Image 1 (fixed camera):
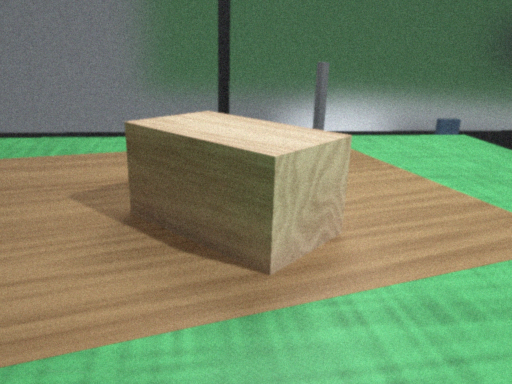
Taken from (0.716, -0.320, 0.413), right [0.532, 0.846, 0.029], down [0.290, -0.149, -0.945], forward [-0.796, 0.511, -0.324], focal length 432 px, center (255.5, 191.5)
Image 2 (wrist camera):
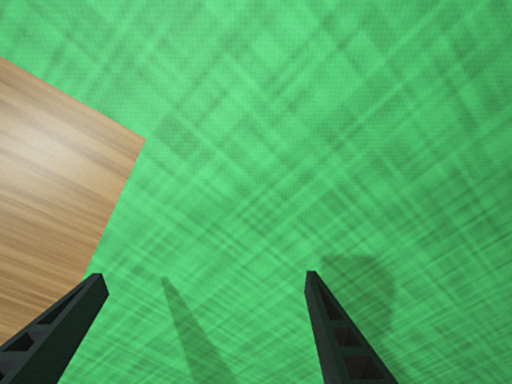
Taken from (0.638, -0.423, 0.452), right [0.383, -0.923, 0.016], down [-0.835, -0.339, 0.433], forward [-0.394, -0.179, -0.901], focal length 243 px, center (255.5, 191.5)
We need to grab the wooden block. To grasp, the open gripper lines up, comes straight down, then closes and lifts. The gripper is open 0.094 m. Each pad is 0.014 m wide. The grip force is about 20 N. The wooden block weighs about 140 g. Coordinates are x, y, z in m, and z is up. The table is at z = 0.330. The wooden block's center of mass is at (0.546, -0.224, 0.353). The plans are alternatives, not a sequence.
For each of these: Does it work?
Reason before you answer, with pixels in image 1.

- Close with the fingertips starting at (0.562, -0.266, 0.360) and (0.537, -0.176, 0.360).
Open fingertips: (156, 185) and (303, 148)
Their height above the table: 0.030 m
Way in: clear.
The fingers overlap it by 0.016 m from their tips.
Width at the pads: 0.054 m
Once gripped, the pads press on it head-on.
Weight: about 140 g
Center of mass: (233, 177), 0.004 m horizontally from the middle of where it's gripped
The pads can hold that.
Answer: Yes

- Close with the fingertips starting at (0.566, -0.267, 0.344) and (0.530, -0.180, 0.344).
Open fingertips: (160, 227) and (286, 175)
Their height above the table: 0.014 m
Way in: clear.
The fingers overlap it by 0.032 m from their tips.
Width at the pads: 0.055 m
Once gripped, the pads press on it about 5° from head-on.
Weight: about 140 g
Center of mass: (233, 177), 0.002 m horizontally from the middle of where it's gripped
The pads can hold that.
Answer: Yes

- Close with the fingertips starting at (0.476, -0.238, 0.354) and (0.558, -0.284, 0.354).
Open fingertips: (152, 148) and (108, 205)
Their height above the table: 0.024 m
Way in: clear.
The fingers overlap it by 0.023 m from their tips.
They meet a corner or a slope.
That's too steep for friction to hold.
Answer: No

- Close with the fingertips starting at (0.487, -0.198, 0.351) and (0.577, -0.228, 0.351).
Open fingertips: (222, 149) and (260, 202)
Their height above the table: 0.021 m
Way in: a finger hits the wooden block at (247, 145).
Answer: No

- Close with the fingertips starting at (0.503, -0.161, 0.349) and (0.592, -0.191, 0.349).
Open fingertips: (286, 152) and (352, 204)
Their height above the table: 0.019 m
Way in: clear.
The fingers overlap it by 0.027 m from their tips.
They meet a corner or a slope.
That's too steep for friction to hold.
Answer: No
